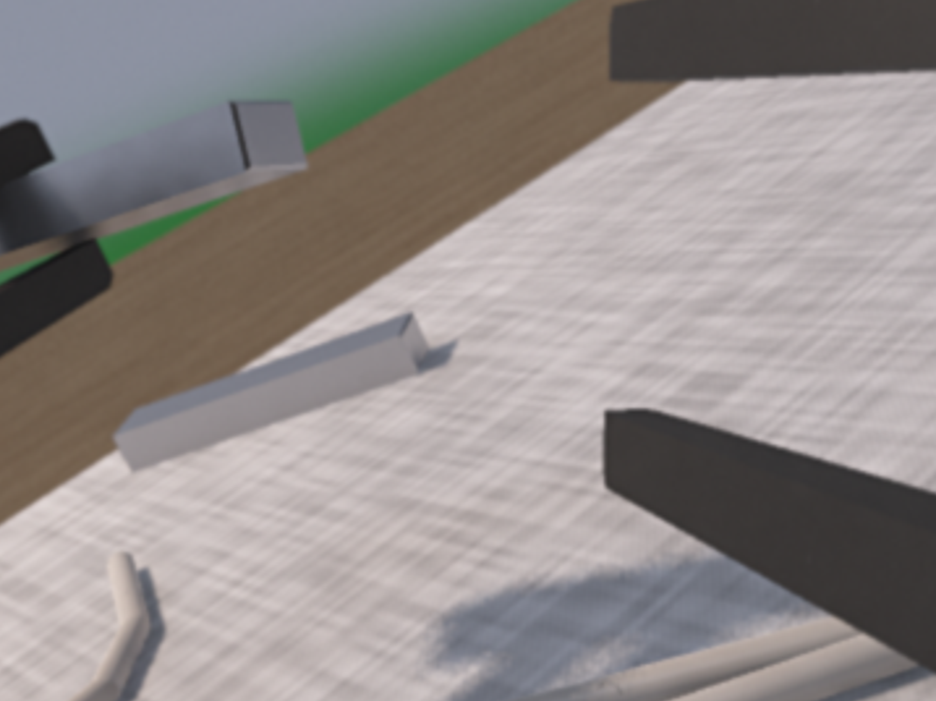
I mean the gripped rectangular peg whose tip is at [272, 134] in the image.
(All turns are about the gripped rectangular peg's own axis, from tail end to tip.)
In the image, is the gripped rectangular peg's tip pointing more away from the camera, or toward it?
toward
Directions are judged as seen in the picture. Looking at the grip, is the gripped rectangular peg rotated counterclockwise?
no
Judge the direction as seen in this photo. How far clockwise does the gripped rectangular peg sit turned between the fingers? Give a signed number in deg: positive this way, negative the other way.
+21
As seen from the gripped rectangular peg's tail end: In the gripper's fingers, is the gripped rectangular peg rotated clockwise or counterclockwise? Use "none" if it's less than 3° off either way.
counterclockwise
